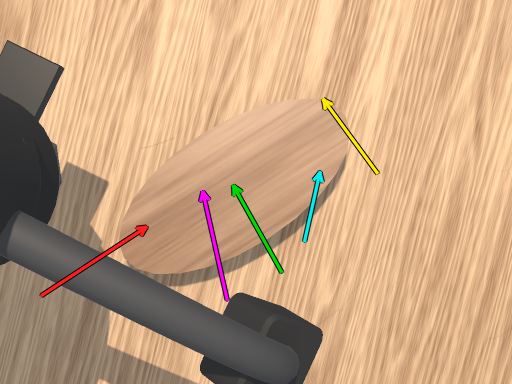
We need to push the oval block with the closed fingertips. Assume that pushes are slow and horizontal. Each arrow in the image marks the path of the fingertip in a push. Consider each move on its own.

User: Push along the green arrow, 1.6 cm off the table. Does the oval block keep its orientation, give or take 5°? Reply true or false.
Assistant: true

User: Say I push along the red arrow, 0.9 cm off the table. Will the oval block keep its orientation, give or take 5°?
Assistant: Yes.
